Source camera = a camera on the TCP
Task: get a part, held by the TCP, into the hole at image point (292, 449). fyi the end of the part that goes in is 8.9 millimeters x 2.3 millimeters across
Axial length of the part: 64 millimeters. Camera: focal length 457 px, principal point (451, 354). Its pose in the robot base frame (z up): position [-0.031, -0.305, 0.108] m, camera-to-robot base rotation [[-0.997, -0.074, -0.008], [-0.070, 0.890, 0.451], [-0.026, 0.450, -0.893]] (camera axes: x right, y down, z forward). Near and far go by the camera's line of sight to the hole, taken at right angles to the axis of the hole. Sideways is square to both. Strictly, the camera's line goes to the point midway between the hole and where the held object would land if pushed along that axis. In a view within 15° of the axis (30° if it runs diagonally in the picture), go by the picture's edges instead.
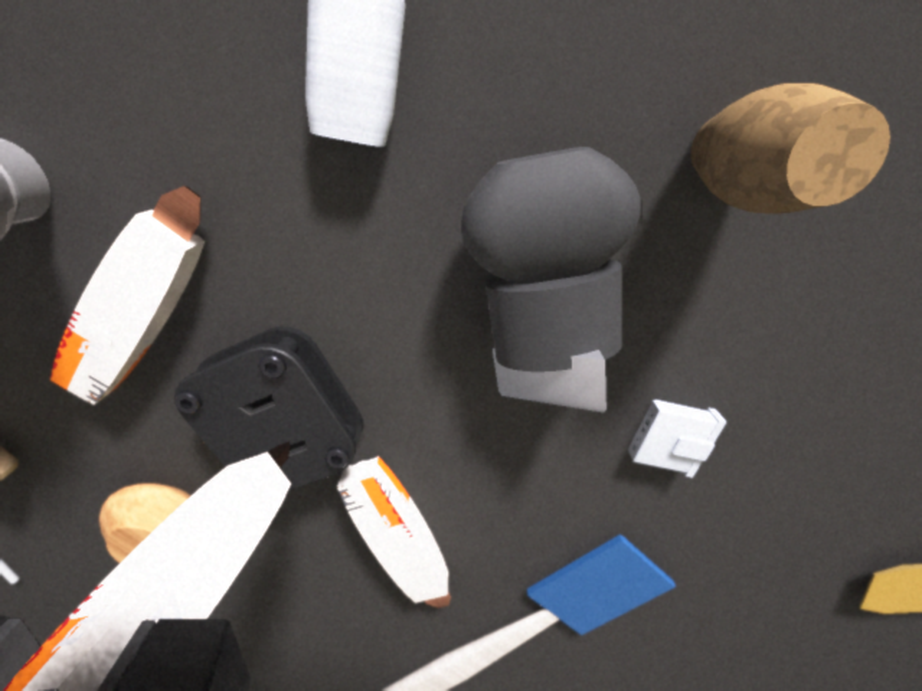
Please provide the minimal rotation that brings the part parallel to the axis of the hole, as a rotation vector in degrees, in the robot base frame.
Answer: [0, -10, 0]

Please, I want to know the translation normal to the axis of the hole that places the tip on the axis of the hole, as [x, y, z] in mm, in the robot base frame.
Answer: [3.0, 10.7, 0.0]

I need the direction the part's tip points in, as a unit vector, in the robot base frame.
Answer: [-0.17, 0.00, -0.99]

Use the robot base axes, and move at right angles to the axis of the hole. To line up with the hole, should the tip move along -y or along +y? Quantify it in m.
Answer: +y, 0.011 m

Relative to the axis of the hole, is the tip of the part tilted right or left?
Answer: Right

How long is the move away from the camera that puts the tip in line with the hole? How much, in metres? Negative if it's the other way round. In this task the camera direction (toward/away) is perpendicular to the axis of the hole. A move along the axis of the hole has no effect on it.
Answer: 0.011

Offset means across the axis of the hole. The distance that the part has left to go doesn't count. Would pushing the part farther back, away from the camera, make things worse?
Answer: No

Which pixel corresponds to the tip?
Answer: (284, 445)

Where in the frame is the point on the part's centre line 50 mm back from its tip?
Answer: (92, 672)

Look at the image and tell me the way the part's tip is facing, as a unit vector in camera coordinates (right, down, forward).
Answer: [0.19, -0.44, 0.88]

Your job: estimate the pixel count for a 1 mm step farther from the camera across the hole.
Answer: 2.9

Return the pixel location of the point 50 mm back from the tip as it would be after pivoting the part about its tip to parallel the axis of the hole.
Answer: (151, 681)

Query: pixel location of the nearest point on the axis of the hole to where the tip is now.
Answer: (276, 479)

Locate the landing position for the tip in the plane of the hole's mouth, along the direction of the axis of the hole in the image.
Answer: (300, 417)

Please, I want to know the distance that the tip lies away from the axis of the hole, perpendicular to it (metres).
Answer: 0.011 m
